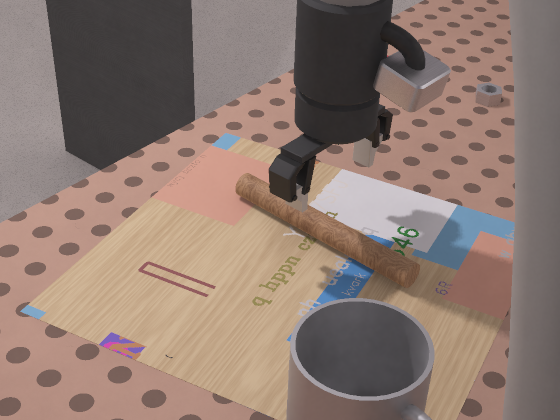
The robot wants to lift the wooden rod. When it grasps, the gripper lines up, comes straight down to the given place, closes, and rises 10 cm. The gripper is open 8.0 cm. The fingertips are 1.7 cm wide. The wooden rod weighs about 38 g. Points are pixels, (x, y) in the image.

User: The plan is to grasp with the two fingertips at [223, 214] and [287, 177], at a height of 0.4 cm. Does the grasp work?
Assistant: Yes
